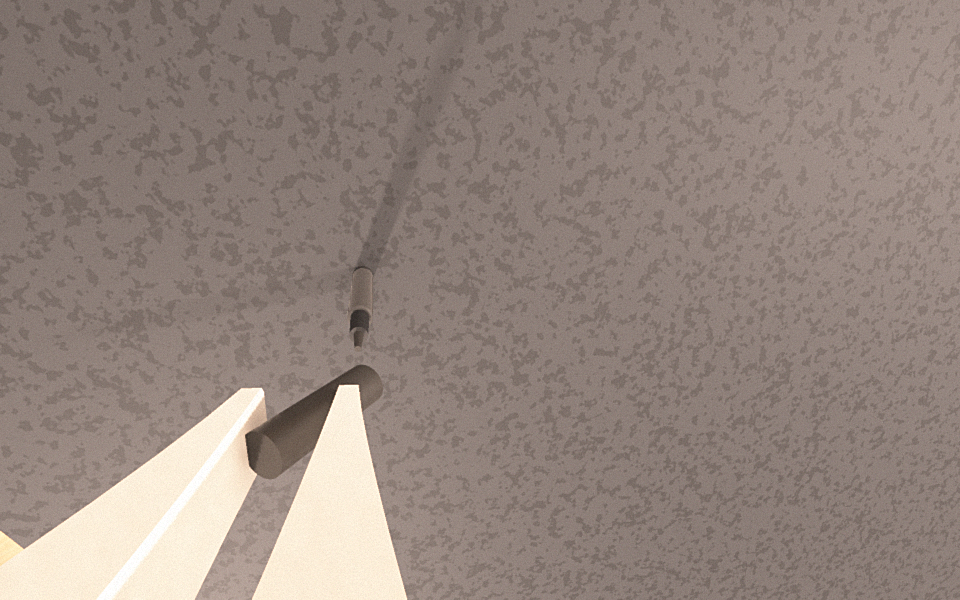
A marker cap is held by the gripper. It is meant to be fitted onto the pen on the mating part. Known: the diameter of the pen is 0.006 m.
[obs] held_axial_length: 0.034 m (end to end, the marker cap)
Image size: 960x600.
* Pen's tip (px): (357, 349)
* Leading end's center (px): (366, 383)
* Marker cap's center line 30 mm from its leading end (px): (277, 444)
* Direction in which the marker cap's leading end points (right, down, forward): [0.39, -0.26, 0.88]
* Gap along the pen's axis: 13.2 mm
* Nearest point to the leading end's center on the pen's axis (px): (356, 370)
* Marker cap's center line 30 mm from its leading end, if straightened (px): (364, 454)
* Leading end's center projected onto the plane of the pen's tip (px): (367, 360)

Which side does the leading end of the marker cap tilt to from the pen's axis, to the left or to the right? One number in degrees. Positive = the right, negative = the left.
35

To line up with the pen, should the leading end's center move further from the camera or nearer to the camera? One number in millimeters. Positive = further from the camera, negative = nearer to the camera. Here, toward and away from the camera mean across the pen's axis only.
-3.5
